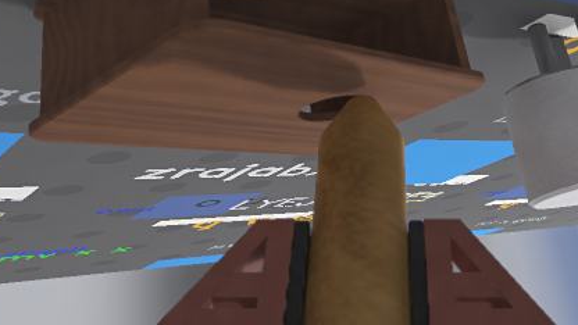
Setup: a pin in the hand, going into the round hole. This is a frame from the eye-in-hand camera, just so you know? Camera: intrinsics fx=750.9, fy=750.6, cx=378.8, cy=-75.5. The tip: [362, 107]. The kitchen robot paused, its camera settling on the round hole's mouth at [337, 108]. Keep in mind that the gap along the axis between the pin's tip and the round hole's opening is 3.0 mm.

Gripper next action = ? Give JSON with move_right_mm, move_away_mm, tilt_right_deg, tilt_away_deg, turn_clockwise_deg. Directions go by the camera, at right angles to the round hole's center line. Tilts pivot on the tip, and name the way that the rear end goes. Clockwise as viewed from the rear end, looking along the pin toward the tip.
{"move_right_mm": -4.5, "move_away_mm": 8.1, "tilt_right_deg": 9, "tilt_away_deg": 29, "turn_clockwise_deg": 0}
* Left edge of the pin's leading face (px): [346, 109]
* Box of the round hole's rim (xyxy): [297, 94, 375, 121]
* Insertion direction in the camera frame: [-0.19, -0.85, 0.48]
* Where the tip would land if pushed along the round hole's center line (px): [359, 90]
